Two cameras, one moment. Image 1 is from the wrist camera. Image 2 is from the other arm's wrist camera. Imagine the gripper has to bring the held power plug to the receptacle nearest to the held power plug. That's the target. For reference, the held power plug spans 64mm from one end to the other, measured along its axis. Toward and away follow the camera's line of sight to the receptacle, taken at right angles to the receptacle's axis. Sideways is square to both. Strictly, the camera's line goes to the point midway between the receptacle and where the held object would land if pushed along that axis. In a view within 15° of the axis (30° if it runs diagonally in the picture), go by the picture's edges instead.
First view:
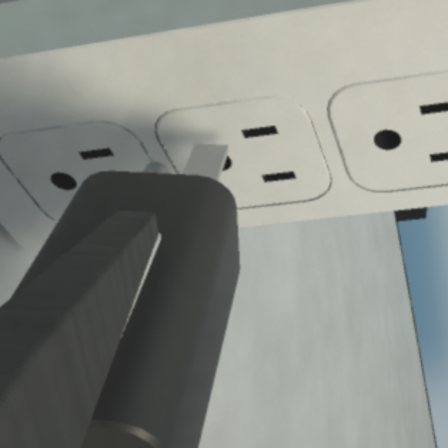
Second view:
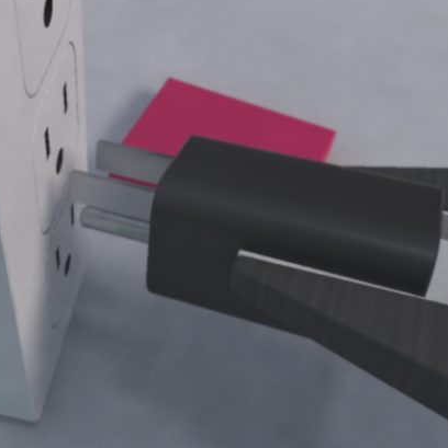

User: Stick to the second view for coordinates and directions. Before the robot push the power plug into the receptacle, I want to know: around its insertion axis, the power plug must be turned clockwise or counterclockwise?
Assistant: Counterclockwise

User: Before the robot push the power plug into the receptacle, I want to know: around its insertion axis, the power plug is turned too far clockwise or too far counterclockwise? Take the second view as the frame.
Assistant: Too far clockwise

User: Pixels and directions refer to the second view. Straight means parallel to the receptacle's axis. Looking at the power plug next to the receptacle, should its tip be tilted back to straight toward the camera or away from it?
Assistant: Its tip should be tilted back toward the camera.

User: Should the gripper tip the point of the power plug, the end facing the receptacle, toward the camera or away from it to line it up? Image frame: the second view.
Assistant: Toward the camera

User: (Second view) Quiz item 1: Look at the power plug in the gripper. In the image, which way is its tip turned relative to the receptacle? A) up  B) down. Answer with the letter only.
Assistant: A

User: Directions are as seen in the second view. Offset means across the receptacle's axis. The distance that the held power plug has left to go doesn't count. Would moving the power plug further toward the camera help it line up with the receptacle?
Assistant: Yes

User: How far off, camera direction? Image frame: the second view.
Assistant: 5 mm too far from the camera.
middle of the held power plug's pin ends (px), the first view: [187, 172]
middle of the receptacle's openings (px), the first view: [245, 158]
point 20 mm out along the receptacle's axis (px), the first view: [225, 234]
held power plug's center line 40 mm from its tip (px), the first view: [124, 330]
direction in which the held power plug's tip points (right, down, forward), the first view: [0.00, -0.53, 0.85]
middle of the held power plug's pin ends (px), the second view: [83, 190]
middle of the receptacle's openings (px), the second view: [58, 140]
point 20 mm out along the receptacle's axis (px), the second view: [159, 156]
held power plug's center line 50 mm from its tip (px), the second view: [338, 254]
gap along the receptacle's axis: 6 mm
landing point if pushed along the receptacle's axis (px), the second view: [56, 186]
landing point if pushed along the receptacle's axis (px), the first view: [194, 152]

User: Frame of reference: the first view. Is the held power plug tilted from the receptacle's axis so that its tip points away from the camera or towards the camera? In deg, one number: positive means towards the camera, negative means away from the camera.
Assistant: -10.4
